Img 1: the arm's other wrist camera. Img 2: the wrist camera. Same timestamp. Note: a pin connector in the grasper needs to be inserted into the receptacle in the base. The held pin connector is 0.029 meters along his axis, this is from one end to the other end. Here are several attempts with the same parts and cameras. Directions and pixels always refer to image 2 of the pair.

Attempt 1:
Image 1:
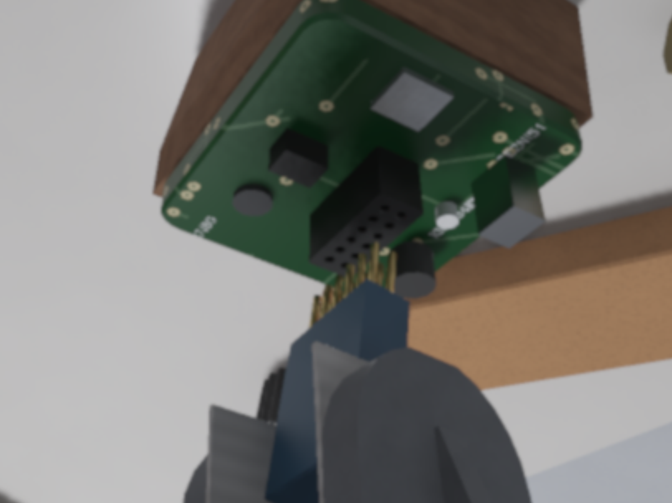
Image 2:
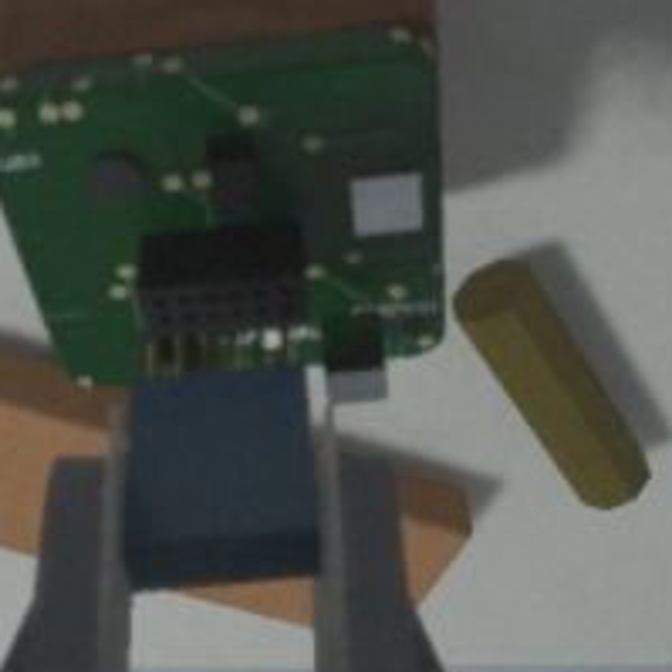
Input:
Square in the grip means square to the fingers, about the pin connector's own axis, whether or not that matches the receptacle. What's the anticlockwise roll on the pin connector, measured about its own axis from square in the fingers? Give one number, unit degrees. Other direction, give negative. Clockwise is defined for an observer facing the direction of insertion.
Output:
+8
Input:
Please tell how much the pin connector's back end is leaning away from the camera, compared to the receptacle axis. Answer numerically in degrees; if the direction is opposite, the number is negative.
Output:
-9
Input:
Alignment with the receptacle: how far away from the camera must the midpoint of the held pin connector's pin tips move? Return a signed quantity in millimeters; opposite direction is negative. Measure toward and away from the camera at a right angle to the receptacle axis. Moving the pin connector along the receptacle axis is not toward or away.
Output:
+2
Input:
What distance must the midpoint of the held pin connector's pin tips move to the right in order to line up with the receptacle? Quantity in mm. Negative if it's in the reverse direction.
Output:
0

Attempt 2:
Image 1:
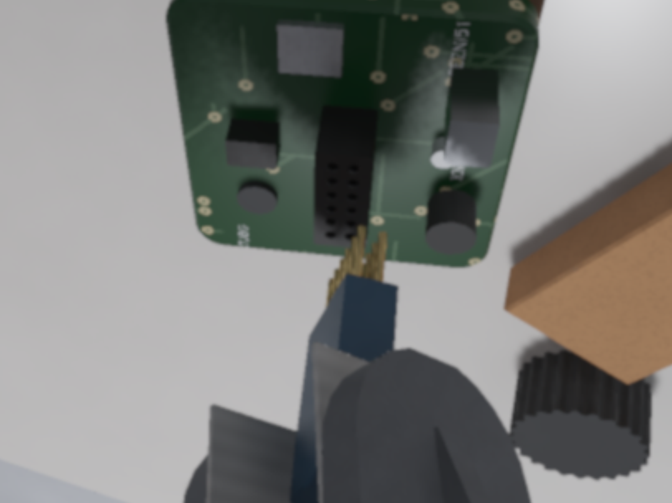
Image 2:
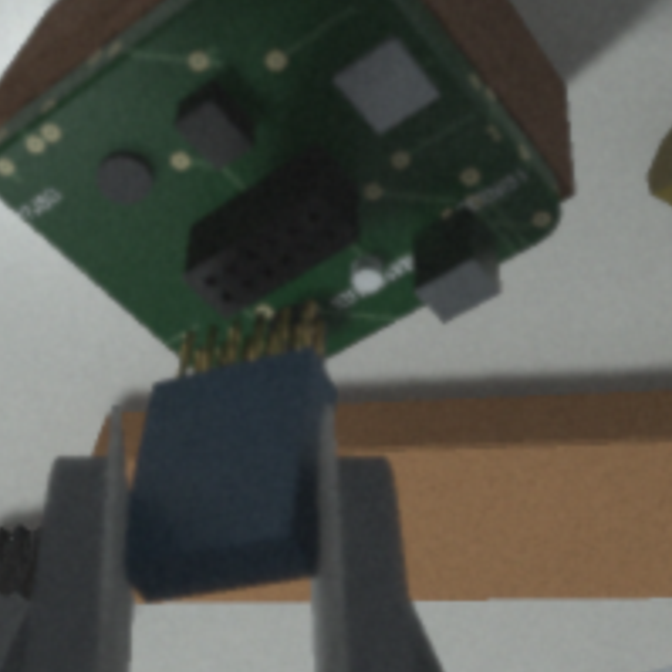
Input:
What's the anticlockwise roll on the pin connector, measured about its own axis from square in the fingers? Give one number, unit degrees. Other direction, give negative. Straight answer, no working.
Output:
+26
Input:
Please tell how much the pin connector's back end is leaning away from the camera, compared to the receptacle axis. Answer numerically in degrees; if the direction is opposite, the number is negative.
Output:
+4
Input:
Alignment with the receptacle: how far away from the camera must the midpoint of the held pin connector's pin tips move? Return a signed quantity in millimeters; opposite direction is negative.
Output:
-4
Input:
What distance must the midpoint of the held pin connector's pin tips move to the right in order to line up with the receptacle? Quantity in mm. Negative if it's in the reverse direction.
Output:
+1

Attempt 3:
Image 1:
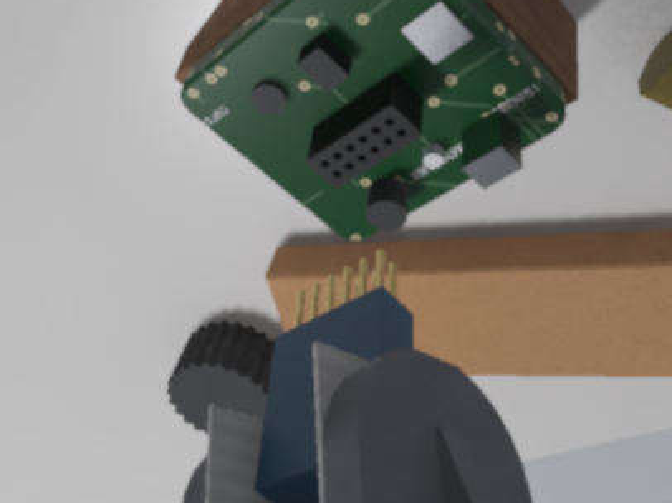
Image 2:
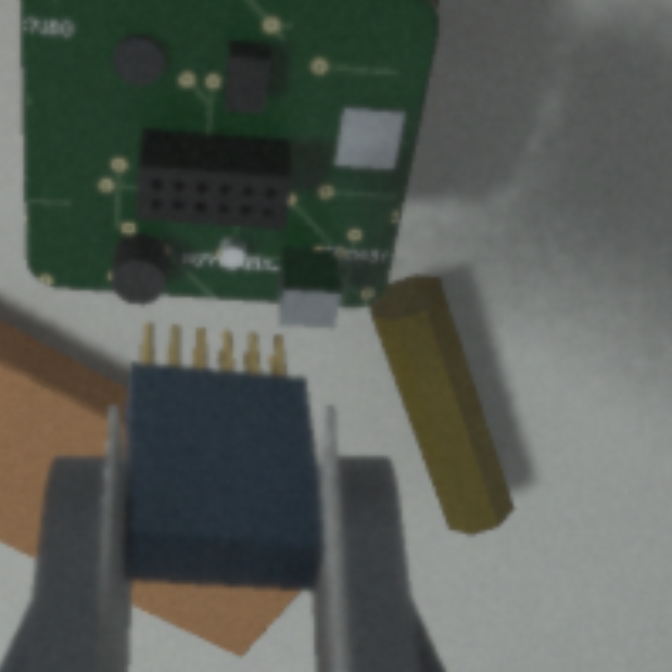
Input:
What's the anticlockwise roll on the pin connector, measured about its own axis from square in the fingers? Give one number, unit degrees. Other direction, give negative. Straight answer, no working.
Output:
-9
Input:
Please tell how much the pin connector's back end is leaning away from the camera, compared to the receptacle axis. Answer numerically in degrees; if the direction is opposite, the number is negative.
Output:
+1
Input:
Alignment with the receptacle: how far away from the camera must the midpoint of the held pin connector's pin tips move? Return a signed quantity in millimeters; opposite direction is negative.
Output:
0
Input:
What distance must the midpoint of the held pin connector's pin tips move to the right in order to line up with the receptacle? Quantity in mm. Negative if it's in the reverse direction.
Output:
0

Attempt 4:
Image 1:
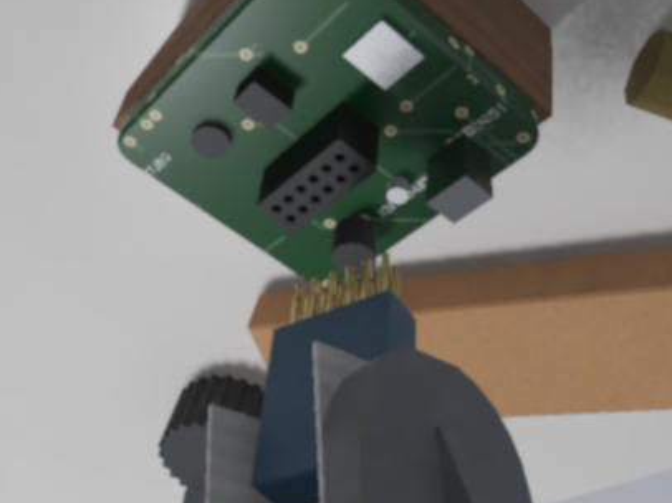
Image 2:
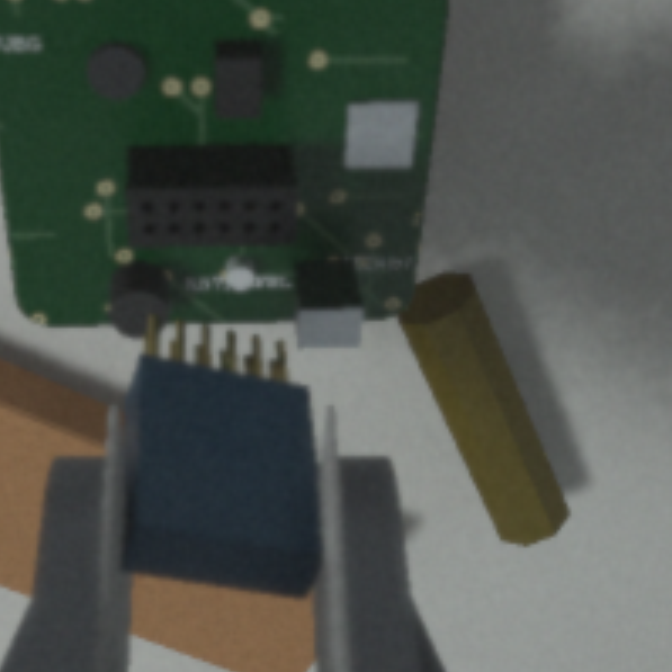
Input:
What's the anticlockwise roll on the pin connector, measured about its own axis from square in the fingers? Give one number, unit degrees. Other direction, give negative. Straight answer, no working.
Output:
-16
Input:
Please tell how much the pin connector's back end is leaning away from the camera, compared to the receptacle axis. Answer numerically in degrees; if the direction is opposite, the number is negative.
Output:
+1
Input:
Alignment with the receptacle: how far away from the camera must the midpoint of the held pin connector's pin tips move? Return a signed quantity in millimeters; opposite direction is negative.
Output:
-7
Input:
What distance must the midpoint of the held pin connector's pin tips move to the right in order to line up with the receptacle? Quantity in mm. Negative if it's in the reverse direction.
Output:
0

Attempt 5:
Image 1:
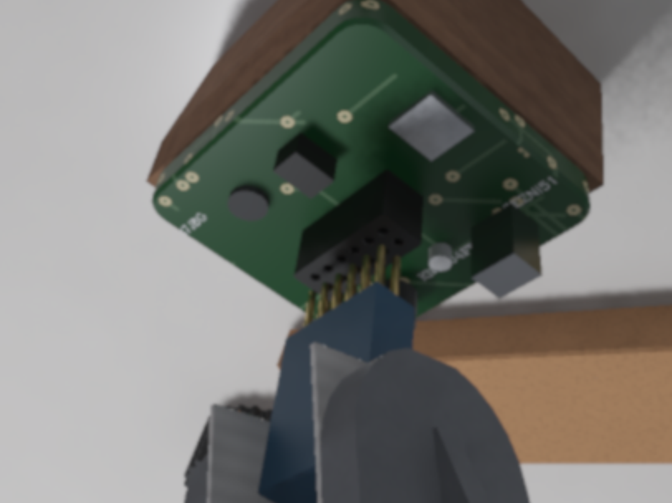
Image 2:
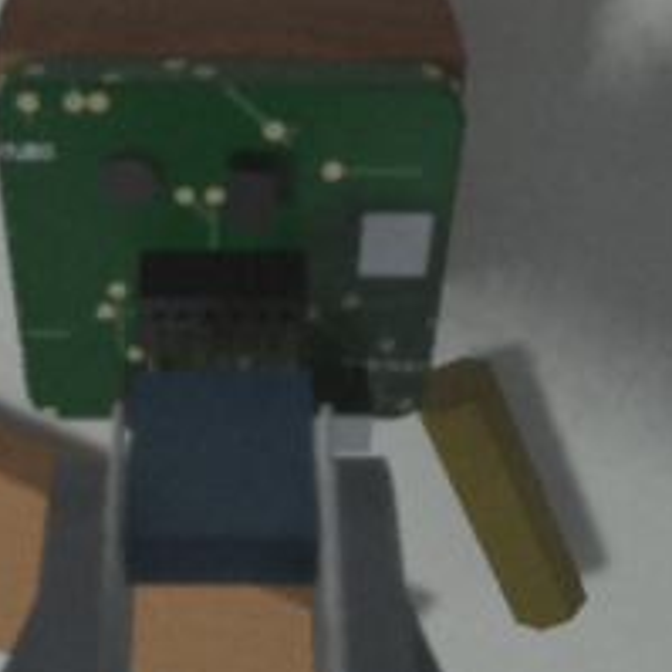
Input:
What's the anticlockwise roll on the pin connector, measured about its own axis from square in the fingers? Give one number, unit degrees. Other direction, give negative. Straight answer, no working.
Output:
0
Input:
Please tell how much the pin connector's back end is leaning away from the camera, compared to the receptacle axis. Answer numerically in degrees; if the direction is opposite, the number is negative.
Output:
0
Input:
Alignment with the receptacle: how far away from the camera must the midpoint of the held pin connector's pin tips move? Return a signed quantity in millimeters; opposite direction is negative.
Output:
0
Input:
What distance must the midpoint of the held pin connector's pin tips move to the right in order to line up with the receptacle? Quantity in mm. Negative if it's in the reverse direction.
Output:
0

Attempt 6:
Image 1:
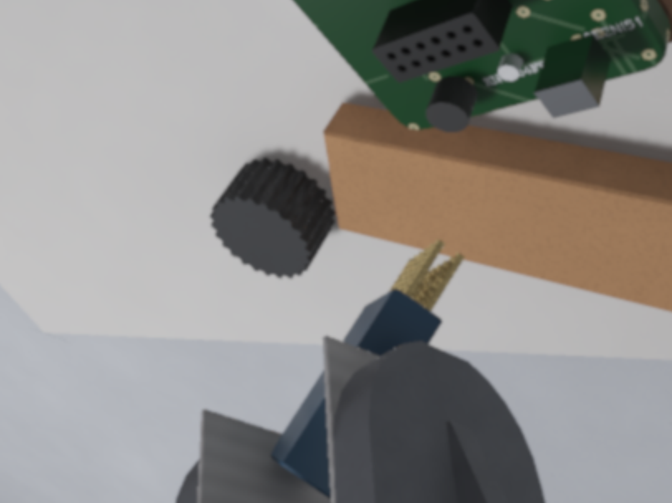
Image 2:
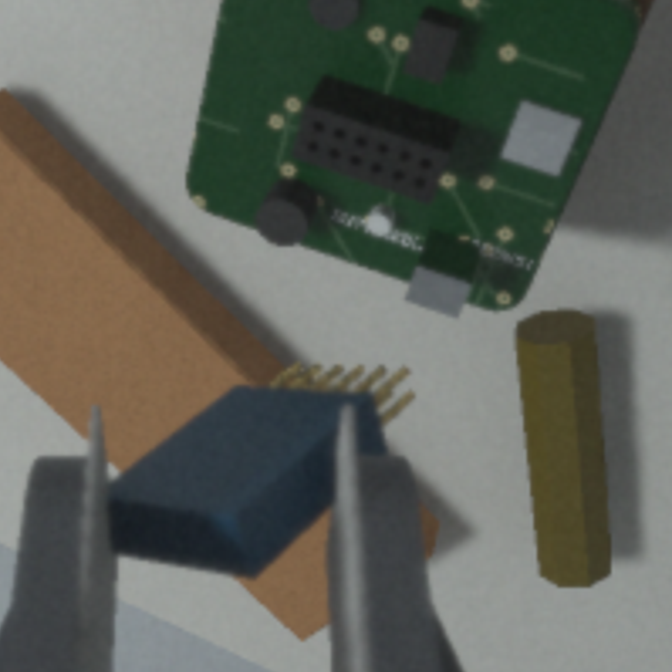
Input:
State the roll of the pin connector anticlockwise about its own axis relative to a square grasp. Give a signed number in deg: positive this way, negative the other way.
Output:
+20
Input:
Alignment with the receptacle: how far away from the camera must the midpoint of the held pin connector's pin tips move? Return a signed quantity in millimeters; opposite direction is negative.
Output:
-5
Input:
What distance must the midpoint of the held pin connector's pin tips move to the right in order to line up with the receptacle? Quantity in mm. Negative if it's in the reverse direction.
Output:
-7
